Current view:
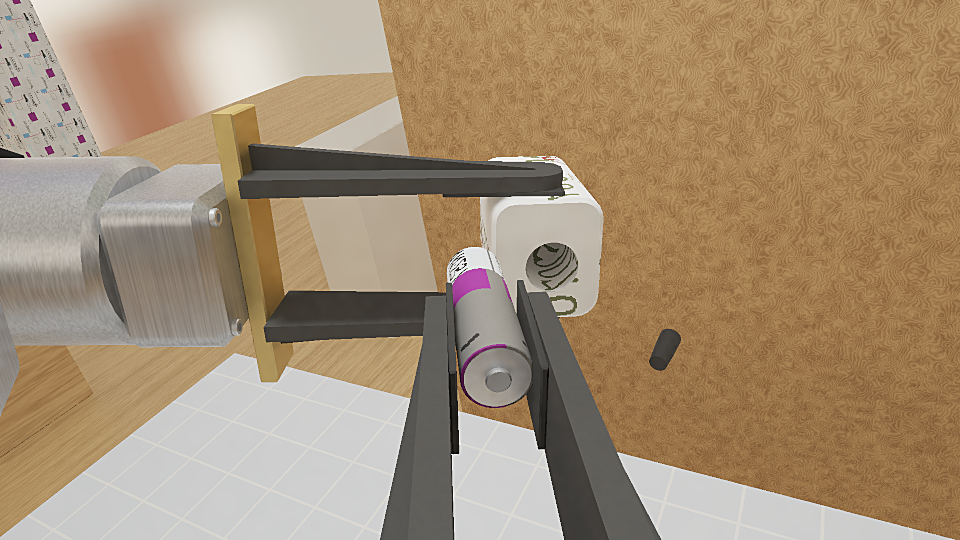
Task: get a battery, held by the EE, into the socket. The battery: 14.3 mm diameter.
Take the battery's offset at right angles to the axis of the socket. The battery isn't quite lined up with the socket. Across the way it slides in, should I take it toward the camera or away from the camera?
away
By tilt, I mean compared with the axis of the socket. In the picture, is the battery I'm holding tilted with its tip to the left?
Yes
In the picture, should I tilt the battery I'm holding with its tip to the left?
No
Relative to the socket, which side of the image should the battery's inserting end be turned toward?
Right
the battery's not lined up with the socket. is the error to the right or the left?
to the left
